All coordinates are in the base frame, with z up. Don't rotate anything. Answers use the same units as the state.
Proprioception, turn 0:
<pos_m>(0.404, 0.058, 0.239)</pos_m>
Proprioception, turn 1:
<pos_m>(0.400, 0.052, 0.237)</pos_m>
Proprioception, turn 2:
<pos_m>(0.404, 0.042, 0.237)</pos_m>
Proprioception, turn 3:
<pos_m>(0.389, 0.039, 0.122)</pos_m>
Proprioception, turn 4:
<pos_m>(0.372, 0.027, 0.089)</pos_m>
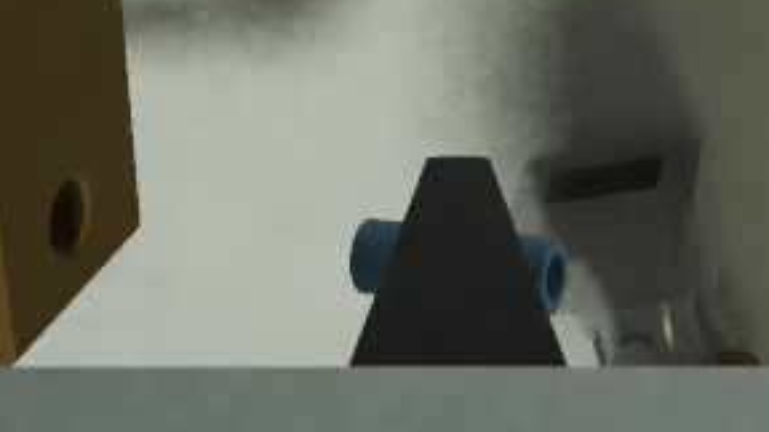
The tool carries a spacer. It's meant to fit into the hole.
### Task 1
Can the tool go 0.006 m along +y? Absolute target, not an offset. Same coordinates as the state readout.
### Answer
(0.372, 0.033, 0.089)
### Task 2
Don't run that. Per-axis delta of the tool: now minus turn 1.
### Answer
(-0.028, -0.025, -0.148)
